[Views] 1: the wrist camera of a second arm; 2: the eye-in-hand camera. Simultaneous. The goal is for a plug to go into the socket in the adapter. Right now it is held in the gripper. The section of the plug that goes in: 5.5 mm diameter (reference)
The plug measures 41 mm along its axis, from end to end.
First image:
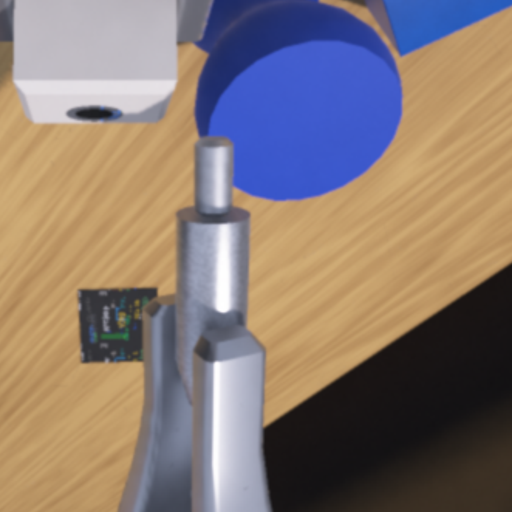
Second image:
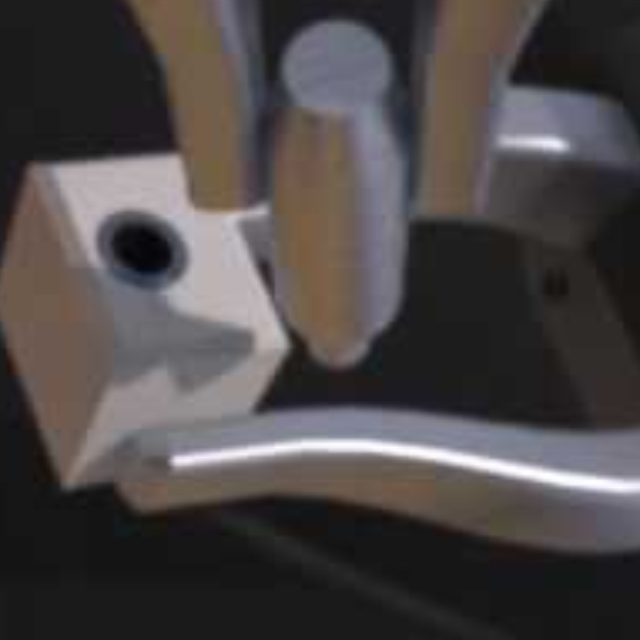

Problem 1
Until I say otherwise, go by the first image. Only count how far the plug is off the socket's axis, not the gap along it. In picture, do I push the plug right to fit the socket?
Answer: No
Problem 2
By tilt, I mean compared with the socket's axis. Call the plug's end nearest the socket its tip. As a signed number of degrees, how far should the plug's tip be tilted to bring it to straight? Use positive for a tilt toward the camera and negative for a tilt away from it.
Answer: -23.6°
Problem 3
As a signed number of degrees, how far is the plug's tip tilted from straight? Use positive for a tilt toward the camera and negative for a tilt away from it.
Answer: +23.6°
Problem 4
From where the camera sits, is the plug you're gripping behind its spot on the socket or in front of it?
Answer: In front
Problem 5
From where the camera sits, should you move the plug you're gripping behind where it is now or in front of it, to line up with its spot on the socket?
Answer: Behind
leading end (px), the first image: (214, 138)
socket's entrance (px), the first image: (94, 113)
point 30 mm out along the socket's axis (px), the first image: (94, 306)
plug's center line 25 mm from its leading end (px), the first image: (211, 303)
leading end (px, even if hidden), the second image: (338, 342)
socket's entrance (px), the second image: (142, 249)
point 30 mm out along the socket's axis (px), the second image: (238, 12)
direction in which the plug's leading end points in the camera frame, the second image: [-0.01, 0.22, 0.97]
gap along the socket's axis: 6.7 mm
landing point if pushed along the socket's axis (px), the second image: (312, 382)
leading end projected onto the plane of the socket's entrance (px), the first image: (213, 91)
